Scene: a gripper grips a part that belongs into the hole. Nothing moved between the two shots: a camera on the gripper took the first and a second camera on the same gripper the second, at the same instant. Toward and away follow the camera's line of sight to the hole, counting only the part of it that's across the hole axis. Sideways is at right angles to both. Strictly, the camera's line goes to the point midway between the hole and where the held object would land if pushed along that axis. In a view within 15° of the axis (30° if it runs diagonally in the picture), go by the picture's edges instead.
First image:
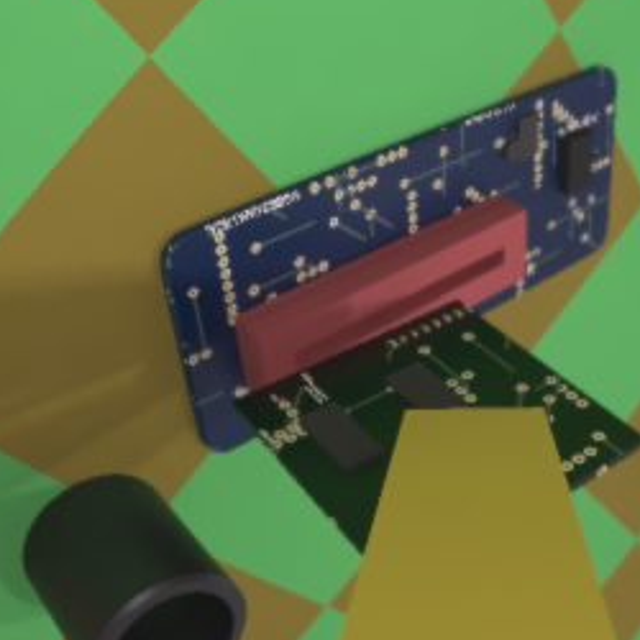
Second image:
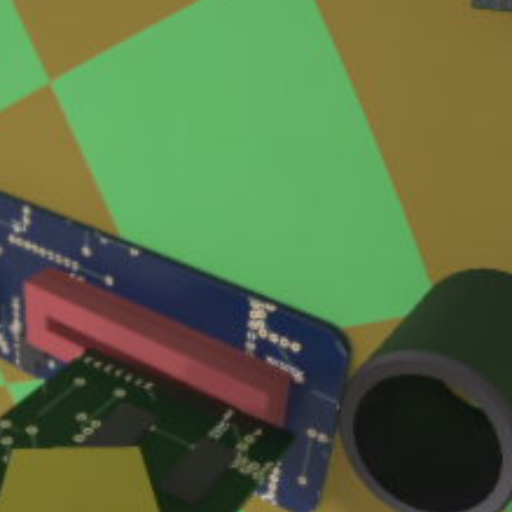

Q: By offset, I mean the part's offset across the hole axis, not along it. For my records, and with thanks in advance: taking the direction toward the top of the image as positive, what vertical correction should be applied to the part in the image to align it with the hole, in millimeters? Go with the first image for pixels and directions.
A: +10.5 mm

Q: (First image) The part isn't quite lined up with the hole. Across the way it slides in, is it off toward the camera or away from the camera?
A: toward

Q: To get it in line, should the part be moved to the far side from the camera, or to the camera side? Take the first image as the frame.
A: To the far side from the camera, 6.0 mm.

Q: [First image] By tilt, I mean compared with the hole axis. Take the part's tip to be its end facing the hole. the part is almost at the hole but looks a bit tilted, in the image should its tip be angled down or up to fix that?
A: its tip should be angled down.

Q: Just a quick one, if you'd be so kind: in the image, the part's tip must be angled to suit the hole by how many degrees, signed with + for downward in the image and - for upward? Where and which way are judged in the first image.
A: +3°

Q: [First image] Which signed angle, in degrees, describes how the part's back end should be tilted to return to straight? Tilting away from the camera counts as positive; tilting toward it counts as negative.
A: +3°

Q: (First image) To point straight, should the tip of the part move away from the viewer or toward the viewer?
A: toward
